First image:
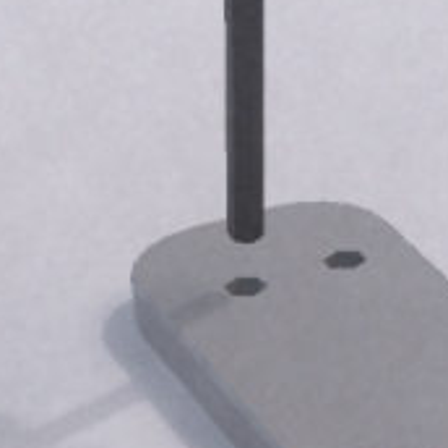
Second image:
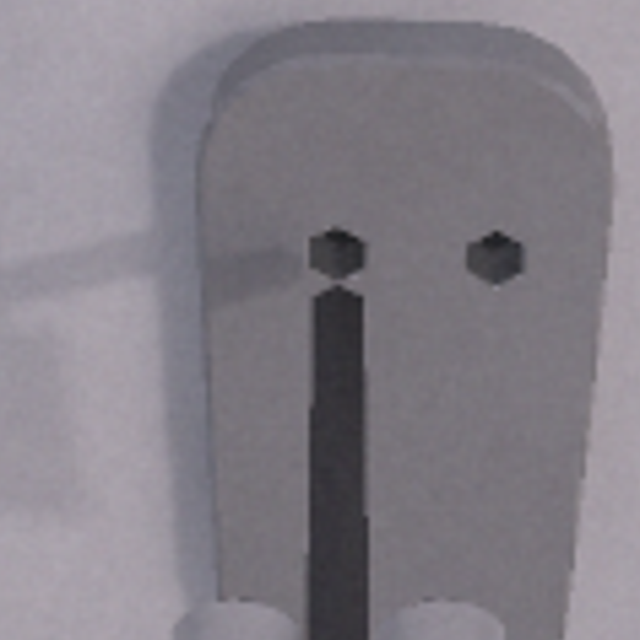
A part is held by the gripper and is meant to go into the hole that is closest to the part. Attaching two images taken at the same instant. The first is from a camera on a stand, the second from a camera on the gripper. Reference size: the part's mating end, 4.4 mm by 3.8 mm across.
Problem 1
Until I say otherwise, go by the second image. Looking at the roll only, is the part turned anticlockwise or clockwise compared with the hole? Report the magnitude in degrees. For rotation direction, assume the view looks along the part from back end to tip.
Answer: Hard to tell from this view: probably between 21.0° clockwise and 7.0° anticlockwise. I'd look again from closer, or from another side.

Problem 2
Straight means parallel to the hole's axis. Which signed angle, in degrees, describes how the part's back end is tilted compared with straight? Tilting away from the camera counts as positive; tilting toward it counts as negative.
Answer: +3.9°

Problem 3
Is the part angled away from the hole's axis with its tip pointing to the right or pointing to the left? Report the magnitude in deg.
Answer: Left, 3.6°
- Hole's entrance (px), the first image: [245, 285]
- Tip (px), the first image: [245, 236]
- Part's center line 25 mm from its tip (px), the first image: [244, 35]
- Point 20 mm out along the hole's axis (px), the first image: [230, 126]
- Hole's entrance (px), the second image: [336, 255]
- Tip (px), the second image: [337, 304]
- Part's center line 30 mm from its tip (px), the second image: [337, 608]
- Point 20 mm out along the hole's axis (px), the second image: [319, 414]
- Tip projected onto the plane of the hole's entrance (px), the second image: [342, 258]
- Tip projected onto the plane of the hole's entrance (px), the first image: [250, 285]
